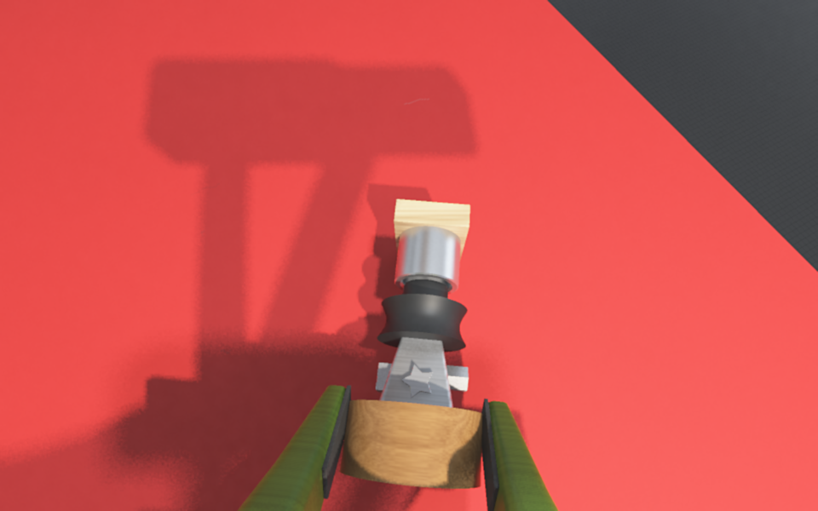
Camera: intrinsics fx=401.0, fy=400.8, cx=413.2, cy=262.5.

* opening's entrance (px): [426, 286]
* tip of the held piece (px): [426, 287]
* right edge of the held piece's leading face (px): [447, 288]
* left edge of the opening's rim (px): [402, 283]
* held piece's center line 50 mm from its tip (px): [412, 451]
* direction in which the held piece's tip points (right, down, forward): [0.09, -0.91, 0.39]
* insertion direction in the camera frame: [0.09, -0.91, 0.39]
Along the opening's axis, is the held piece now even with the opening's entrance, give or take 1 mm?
yes
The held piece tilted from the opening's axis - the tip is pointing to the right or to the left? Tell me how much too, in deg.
0.0°
